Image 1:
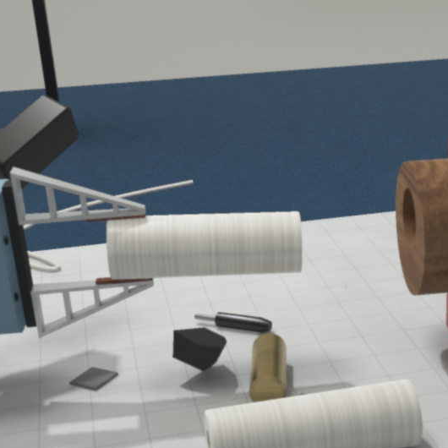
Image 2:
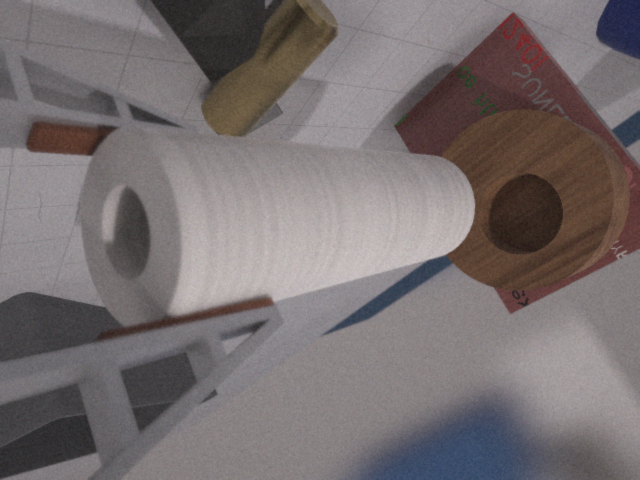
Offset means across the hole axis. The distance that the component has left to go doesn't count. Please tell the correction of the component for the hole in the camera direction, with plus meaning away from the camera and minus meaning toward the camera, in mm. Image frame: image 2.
-9 mm
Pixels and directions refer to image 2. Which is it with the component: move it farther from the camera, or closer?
Move it closer to the camera, 9 mm.
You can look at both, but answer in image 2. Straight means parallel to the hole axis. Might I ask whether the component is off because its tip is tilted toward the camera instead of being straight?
No
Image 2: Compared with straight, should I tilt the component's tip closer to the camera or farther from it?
Closer to the camera.
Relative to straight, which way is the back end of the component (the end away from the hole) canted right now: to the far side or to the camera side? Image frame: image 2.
Camera side
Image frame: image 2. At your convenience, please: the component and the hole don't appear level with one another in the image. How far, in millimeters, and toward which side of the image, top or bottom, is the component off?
Toward the top, 5 mm
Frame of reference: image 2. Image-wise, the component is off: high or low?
High
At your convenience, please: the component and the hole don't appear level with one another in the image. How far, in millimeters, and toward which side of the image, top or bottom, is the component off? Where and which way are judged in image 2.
Toward the top, 5 mm
